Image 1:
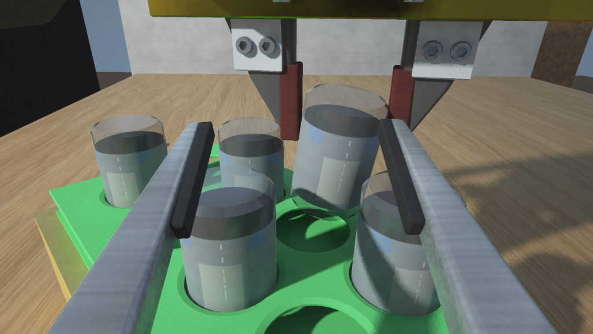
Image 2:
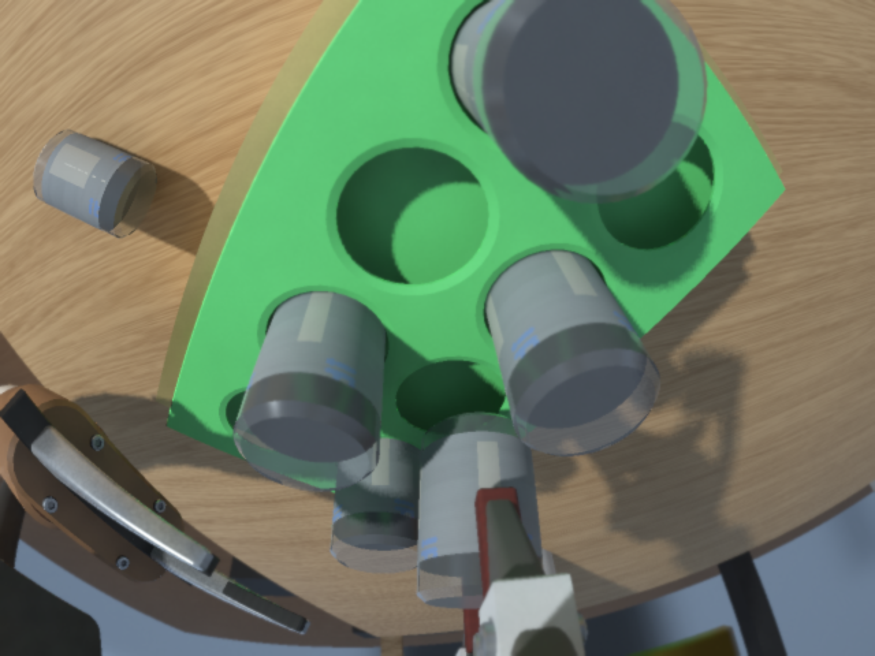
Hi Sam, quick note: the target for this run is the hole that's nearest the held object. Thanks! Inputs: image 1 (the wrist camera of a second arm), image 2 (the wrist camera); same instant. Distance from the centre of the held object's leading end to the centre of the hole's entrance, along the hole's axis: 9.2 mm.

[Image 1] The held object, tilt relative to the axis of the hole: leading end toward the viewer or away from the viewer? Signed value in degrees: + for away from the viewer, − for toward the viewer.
5

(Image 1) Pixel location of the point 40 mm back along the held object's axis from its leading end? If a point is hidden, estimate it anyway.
(345, 109)

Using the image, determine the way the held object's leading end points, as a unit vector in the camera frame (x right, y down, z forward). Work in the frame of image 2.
[0.01, -0.72, 0.70]

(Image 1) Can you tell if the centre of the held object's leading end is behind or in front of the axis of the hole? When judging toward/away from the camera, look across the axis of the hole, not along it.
Behind

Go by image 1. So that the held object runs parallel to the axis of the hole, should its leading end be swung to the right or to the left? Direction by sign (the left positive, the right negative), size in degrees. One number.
-7

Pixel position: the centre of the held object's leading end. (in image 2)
(475, 437)

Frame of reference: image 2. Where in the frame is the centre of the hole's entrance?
(451, 403)

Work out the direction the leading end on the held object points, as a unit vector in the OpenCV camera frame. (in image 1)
[-0.14, 0.85, 0.50]

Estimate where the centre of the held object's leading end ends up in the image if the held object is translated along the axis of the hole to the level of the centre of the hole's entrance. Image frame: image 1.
(323, 219)

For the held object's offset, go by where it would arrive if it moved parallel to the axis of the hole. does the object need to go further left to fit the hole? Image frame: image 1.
yes

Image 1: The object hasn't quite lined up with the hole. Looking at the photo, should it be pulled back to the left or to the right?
It should be pulled back to the left.

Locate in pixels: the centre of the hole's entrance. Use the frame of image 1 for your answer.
(311, 226)

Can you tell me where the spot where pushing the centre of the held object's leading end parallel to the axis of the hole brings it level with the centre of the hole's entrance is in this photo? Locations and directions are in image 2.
(471, 412)

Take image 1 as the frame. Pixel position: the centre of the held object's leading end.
(325, 200)

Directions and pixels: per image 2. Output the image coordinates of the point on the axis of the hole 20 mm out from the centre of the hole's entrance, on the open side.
(457, 461)
